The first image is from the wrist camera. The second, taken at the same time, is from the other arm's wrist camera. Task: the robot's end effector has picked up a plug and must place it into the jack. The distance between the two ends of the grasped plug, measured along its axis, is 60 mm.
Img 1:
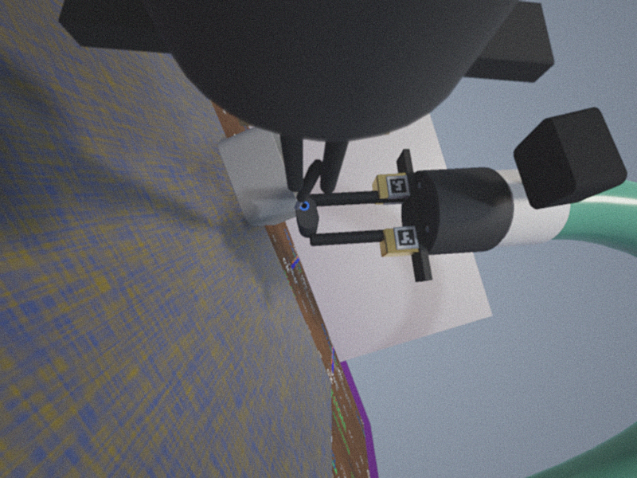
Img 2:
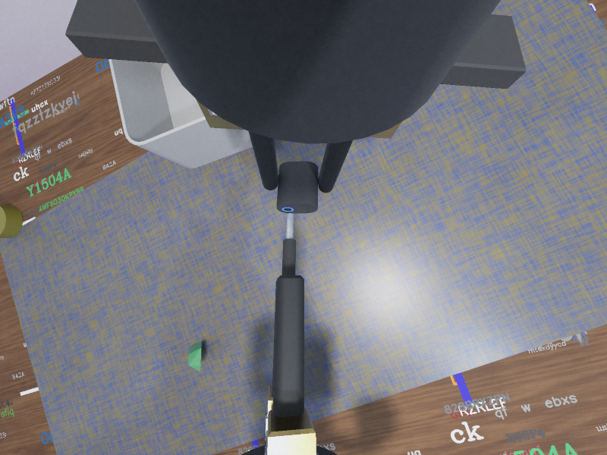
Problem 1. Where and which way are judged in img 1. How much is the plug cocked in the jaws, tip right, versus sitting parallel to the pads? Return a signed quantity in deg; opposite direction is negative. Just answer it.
-11
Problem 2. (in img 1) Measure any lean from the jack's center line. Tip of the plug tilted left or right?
Left
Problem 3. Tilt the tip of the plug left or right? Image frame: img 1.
Right
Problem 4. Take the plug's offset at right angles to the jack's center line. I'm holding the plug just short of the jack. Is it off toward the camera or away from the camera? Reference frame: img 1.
It's off toward the camera.
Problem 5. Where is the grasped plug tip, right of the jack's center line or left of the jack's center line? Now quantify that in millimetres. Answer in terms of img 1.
Left, 5.2 mm
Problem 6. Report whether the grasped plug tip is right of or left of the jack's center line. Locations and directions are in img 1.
Left
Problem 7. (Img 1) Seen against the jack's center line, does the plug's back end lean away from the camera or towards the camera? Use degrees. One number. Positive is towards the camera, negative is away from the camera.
+1
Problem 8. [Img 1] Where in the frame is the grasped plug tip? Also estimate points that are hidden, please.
[296, 207]
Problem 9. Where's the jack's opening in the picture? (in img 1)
[304, 205]
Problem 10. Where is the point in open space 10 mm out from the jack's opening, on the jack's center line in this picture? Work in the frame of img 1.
[304, 200]
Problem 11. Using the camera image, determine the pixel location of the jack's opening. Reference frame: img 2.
[287, 209]
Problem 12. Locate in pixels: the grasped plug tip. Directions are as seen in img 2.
[290, 214]
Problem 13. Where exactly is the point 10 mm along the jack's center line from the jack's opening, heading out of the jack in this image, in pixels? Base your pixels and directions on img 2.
[286, 225]
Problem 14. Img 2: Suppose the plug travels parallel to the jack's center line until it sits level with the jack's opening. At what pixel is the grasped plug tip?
[290, 212]
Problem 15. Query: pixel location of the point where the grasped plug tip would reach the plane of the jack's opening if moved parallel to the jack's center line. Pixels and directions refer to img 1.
[296, 207]
